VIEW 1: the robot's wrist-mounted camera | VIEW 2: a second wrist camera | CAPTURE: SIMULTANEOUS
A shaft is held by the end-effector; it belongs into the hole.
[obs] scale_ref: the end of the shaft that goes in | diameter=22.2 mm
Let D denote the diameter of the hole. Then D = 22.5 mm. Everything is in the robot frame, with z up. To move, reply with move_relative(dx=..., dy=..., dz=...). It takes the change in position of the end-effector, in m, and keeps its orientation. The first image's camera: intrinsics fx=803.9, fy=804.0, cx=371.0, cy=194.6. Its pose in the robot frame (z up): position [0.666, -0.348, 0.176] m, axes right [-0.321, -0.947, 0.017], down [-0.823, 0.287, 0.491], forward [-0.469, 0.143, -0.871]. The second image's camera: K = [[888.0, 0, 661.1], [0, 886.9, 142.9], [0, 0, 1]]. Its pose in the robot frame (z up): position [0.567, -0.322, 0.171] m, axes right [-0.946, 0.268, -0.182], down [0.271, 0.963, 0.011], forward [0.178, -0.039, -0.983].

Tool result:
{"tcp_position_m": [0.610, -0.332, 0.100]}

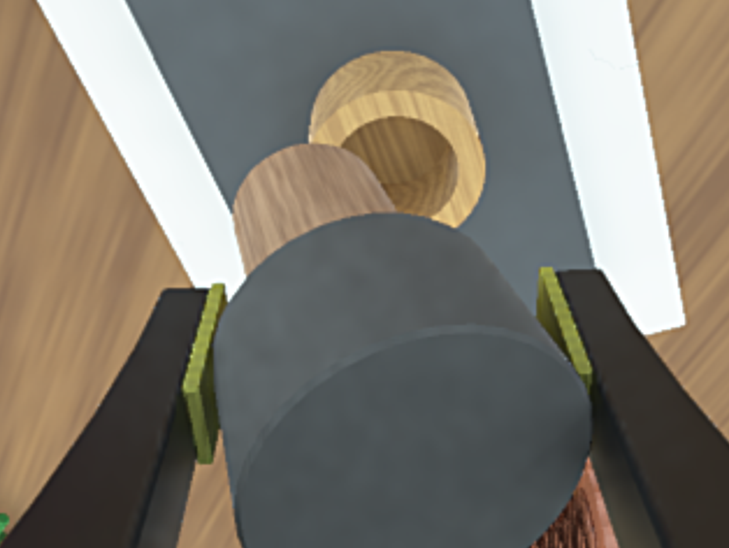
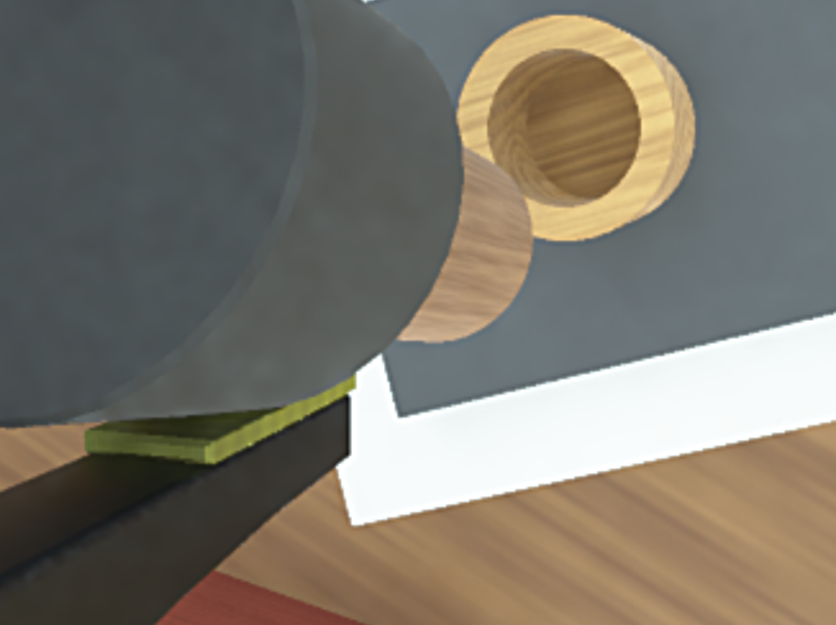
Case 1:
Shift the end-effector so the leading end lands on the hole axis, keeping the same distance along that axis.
move_relative(dx=-0.011, dy=-0.012, dz=0.000)
